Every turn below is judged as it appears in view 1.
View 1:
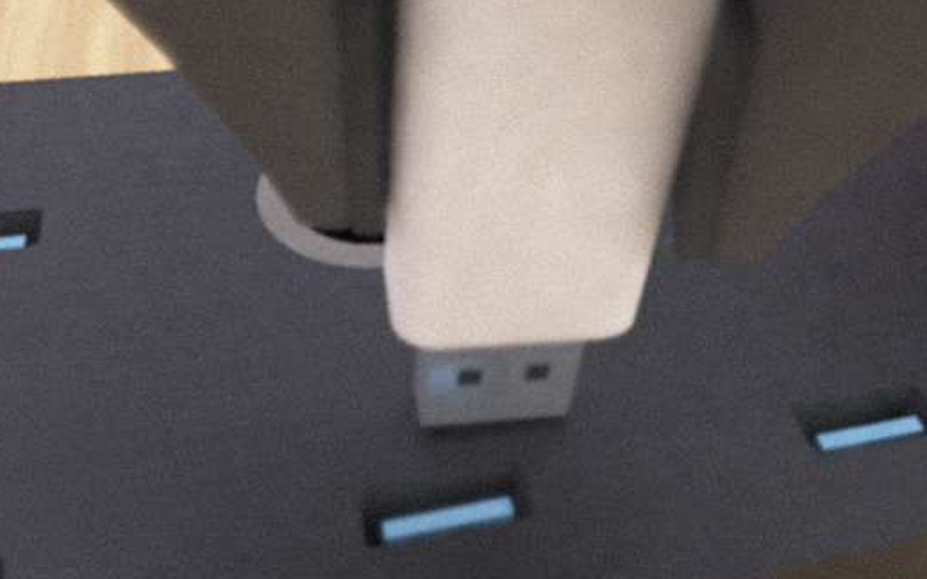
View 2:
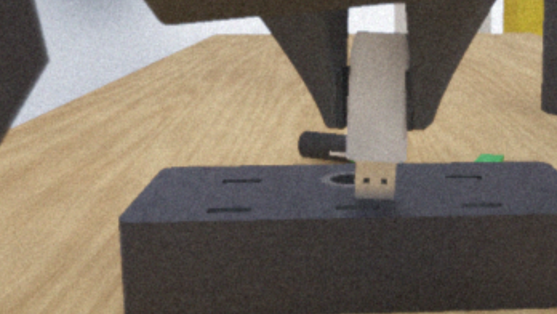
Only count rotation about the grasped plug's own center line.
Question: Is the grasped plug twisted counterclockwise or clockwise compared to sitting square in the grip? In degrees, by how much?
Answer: counterclockwise, 15 degrees
